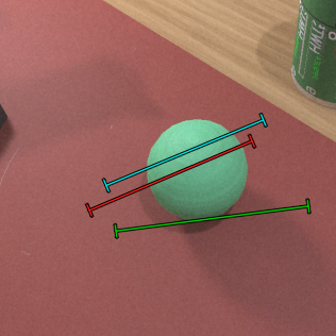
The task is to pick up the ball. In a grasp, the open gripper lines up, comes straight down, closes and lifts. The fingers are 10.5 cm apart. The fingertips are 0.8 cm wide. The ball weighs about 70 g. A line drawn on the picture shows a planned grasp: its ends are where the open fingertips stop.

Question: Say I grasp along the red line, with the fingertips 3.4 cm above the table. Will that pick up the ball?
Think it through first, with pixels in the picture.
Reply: Open fingertips: [89, 210] and [252, 141]
Way in: clear.
The fingers overlap it by 2.6 cm from their tips.
Width at the pads: 5.8 cm
Once gripped, the pads press on it about 10° from head-on.
Weight: about 70 g
Center of mass: [197, 169], 0.1 cm horizontally from the middle of where it's gripped
The pads can hold that.
Answer: Yes
